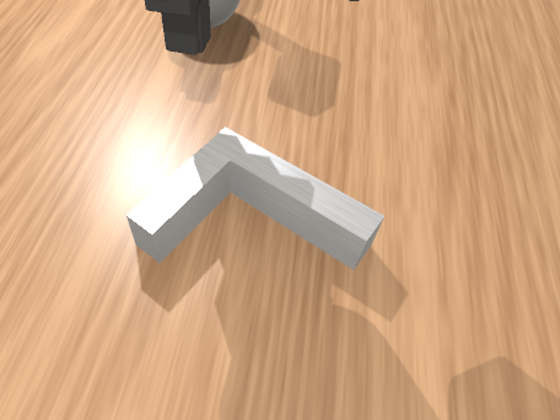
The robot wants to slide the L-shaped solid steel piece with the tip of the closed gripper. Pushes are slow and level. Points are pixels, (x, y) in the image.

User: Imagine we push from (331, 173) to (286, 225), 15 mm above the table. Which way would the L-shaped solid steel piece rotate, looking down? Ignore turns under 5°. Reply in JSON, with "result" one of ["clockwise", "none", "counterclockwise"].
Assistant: {"result": "clockwise"}
